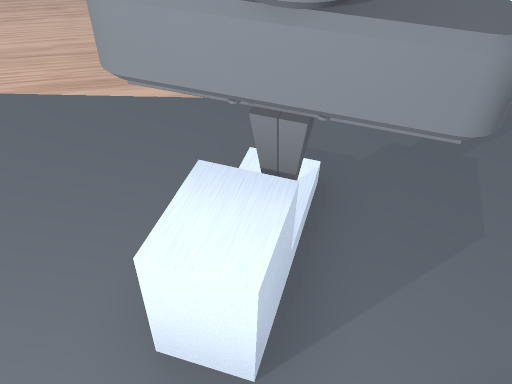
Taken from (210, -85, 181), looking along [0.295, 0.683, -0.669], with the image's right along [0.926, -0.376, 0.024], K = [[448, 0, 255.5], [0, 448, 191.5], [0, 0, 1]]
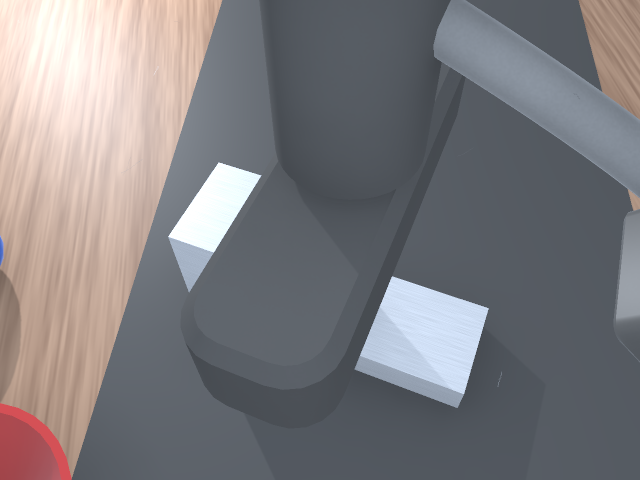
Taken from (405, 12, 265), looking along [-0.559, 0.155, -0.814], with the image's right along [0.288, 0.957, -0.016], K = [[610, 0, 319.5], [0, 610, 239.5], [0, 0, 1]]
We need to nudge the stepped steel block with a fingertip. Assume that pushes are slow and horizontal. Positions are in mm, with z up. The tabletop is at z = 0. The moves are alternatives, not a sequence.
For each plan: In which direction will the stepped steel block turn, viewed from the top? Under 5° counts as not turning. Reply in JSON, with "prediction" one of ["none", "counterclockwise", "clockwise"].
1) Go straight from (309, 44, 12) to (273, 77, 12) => {"prediction": "counterclockwise"}
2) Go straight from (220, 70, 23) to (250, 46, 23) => {"prediction": "none"}
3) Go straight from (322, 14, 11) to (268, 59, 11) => {"prediction": "counterclockwise"}
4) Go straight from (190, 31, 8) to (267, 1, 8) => {"prediction": "counterclockwise"}
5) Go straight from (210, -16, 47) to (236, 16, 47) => {"prediction": "none"}
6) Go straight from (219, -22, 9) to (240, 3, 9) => {"prediction": "none"}
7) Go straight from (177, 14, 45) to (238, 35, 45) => {"prediction": "counterclockwise"}
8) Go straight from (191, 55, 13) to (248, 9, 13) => {"prediction": "counterclockwise"}
